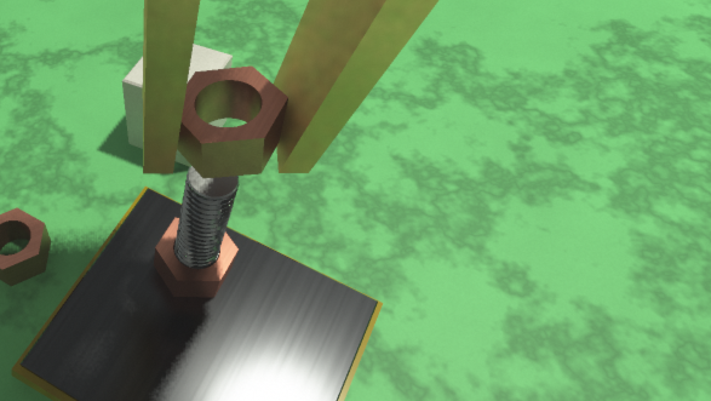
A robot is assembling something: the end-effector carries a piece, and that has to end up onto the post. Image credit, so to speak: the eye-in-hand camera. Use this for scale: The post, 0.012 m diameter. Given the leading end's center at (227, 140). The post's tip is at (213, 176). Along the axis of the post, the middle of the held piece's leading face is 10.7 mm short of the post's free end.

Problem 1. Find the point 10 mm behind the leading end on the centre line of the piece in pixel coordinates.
(227, 103)
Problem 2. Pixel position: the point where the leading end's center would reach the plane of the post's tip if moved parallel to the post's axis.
(219, 173)
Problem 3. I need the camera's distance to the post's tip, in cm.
12.4 cm
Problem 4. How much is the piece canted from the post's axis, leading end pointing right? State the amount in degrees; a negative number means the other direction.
9
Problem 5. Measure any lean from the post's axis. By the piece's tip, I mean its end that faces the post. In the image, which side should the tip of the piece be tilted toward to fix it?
Left
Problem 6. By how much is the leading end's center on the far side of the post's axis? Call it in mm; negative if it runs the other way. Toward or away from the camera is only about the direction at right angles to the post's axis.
1
